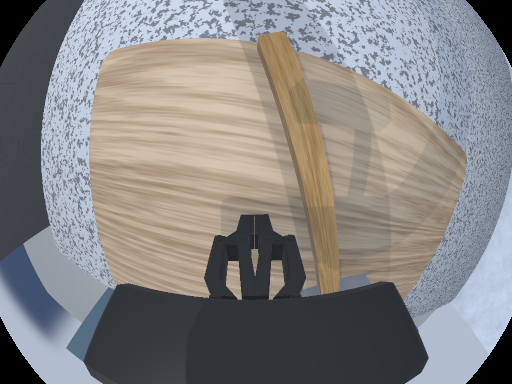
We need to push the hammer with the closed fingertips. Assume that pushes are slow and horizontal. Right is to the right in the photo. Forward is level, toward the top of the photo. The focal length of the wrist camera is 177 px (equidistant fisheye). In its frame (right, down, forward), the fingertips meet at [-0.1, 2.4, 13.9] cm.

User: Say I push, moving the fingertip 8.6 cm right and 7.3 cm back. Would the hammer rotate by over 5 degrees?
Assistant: Yes

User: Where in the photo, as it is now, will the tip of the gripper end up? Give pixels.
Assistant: [335, 279]

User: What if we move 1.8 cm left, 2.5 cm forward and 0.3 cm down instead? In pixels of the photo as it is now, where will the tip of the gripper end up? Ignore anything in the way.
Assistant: [230, 190]

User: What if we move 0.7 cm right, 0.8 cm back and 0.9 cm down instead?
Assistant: [262, 225]
